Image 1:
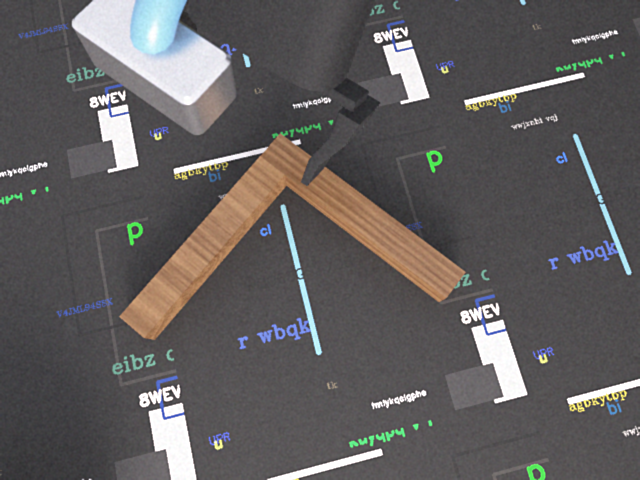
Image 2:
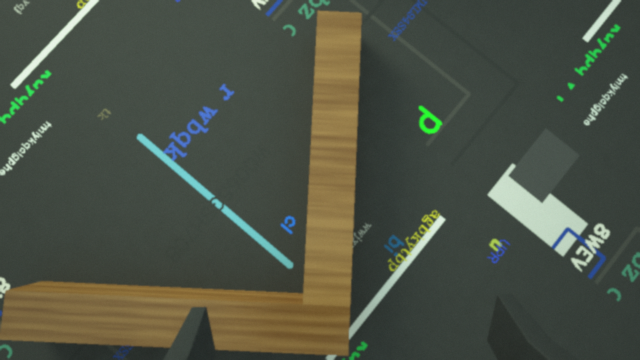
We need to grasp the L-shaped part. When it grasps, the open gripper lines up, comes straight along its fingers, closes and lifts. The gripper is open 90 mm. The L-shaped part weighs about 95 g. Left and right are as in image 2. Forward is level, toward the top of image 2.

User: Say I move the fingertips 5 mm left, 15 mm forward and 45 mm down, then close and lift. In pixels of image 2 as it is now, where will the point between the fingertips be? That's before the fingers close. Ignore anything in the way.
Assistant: (330, 259)

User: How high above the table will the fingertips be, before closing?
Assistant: 34 mm

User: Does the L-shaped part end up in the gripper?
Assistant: No.

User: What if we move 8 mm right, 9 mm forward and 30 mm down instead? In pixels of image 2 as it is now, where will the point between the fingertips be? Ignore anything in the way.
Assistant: (365, 279)

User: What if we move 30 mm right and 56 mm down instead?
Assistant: (404, 288)

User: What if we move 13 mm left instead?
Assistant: (310, 324)

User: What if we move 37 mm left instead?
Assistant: (235, 324)

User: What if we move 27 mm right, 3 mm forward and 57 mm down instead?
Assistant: (396, 281)

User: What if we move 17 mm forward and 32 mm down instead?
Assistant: (344, 257)
